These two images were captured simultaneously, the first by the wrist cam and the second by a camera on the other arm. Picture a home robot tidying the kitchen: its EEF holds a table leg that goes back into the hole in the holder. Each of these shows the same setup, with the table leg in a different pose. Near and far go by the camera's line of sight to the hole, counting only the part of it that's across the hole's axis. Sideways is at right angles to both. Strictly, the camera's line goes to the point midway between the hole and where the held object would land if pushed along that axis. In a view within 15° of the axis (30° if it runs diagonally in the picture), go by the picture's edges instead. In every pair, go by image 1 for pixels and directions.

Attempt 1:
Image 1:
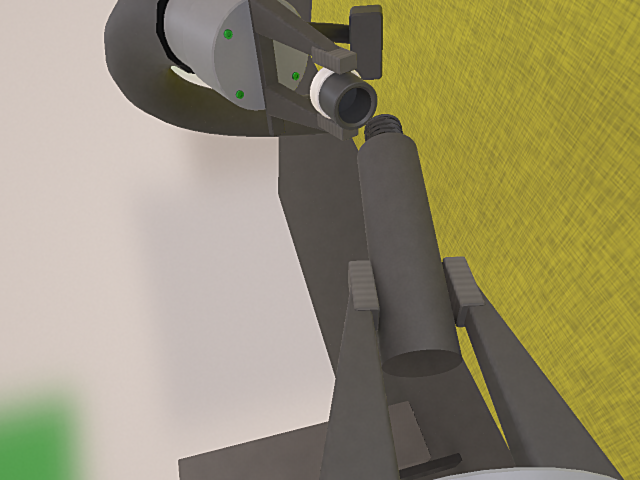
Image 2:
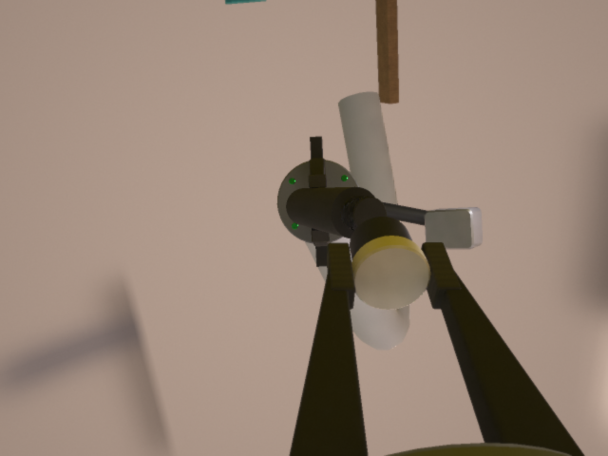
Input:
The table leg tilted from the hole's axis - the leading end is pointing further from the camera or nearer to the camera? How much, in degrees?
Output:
further, 5°

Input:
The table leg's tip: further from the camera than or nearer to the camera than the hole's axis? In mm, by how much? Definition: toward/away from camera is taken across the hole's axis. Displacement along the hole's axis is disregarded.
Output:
further, 0.1 mm

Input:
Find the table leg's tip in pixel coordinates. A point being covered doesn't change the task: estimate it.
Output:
(382, 127)

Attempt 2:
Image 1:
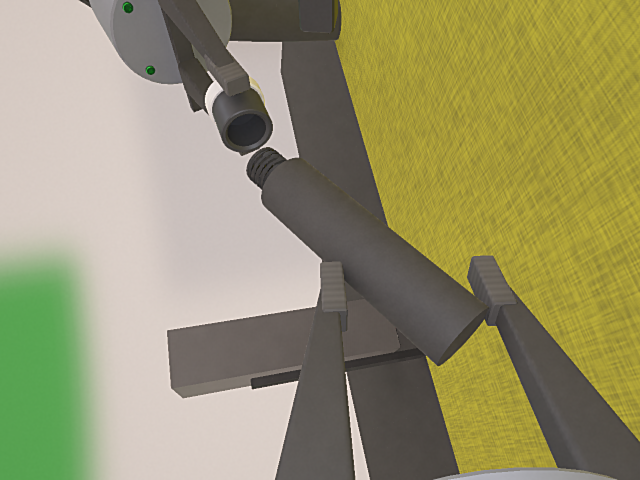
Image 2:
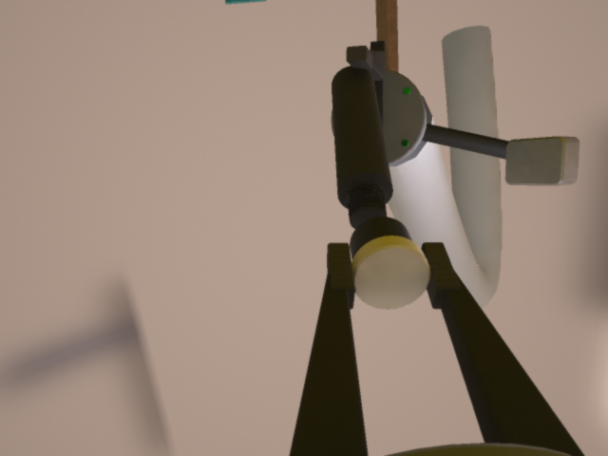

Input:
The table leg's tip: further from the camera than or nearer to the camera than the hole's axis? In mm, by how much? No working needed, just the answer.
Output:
further, 1.8 mm

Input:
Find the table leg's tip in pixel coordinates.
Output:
(261, 163)

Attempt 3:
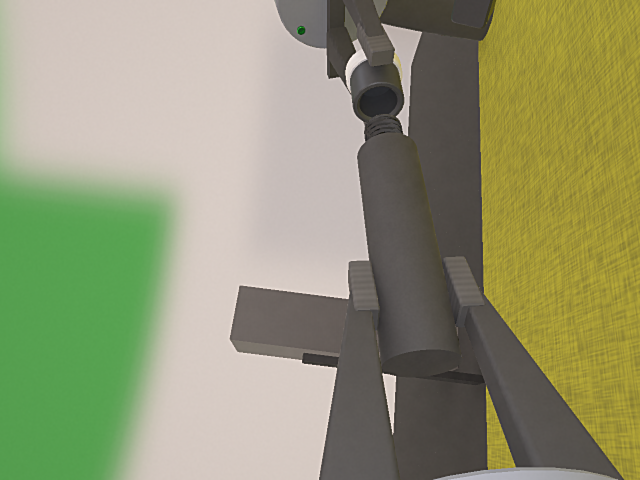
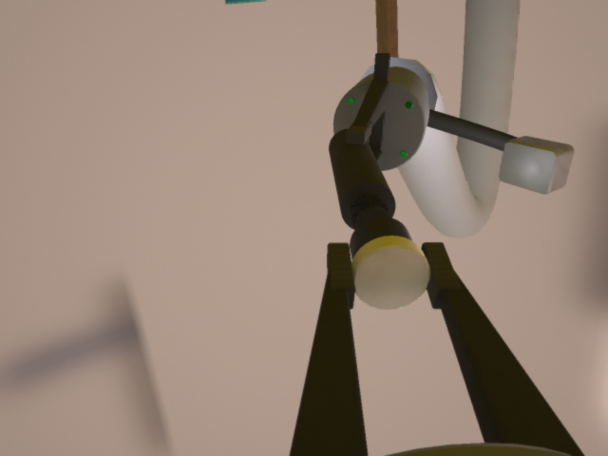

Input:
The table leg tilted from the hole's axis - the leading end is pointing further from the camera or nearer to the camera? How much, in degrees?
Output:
0°

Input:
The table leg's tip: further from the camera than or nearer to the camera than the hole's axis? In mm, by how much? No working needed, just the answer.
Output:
0.0 mm

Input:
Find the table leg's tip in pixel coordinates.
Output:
(382, 127)

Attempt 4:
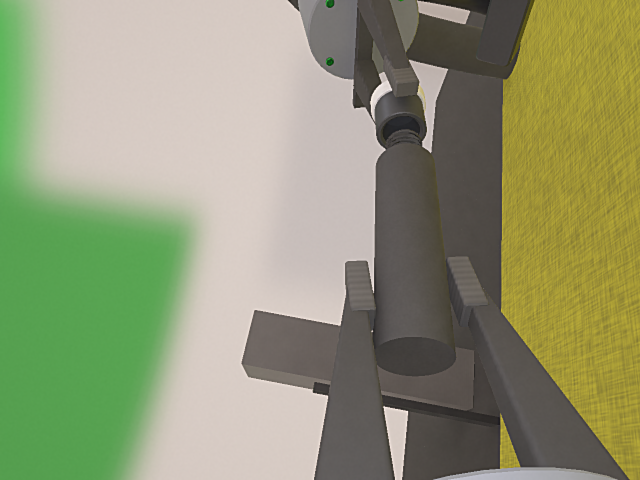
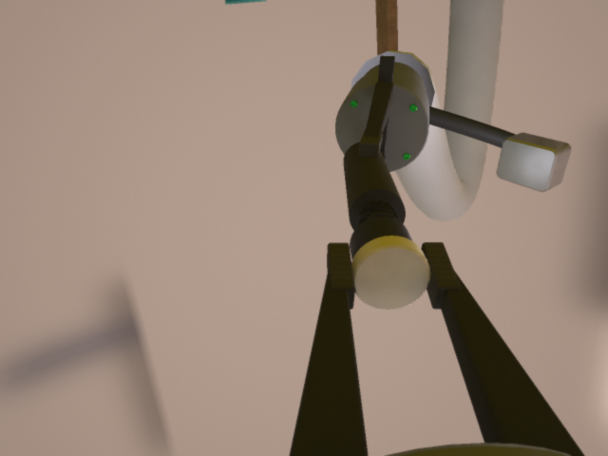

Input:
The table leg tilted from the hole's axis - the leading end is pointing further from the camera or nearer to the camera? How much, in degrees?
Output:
further, 4°

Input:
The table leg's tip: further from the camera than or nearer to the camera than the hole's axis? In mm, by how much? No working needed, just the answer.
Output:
nearer, 2.2 mm

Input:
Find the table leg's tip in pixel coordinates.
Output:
(403, 143)

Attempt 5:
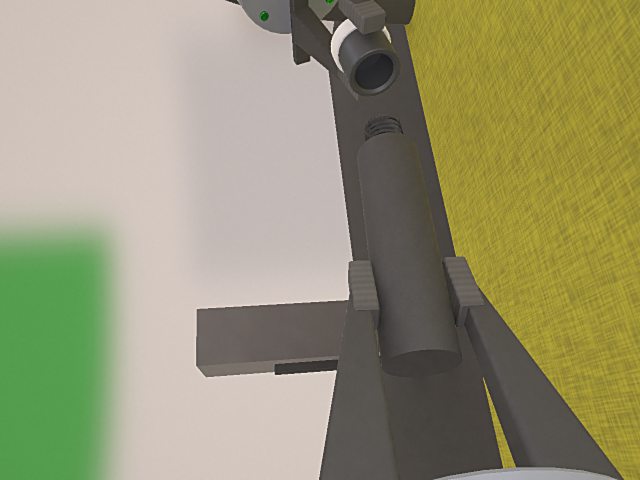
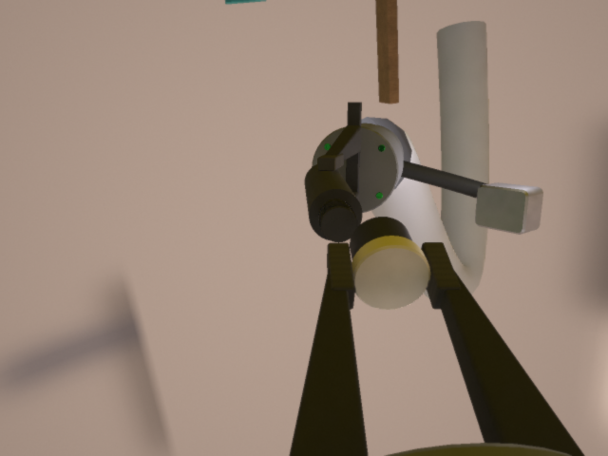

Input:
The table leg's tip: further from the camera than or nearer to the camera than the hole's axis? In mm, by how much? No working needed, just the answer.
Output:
further, 11.8 mm

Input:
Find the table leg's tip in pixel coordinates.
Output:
(382, 127)
